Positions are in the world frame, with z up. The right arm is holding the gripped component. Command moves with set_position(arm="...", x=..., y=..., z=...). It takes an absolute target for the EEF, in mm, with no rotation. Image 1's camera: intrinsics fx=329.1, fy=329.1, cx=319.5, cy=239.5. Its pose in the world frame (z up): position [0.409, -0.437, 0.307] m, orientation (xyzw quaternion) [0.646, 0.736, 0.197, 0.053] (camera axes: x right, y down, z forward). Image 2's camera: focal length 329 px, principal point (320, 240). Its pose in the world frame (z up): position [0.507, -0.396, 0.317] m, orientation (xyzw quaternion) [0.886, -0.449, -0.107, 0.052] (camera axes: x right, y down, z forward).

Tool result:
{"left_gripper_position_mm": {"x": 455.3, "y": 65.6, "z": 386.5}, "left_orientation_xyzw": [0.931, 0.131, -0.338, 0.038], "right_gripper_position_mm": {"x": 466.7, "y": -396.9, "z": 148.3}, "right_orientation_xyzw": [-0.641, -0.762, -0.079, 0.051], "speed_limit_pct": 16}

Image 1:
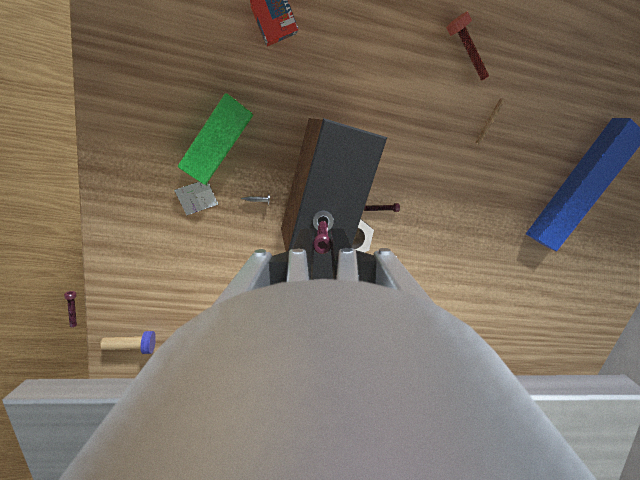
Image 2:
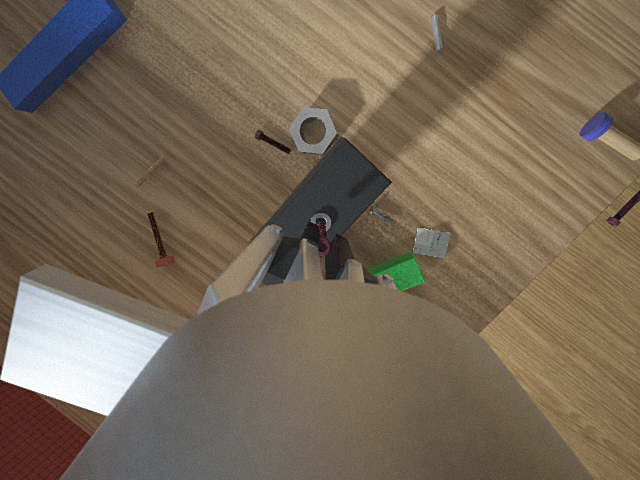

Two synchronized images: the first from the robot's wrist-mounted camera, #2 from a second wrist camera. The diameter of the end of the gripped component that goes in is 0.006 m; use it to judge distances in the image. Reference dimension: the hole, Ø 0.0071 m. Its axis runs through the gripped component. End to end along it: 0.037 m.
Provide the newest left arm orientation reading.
[0.931, 0.131, -0.338, 0.038]
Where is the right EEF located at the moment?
{"x": 466.7, "y": -396.9, "z": 148.3}
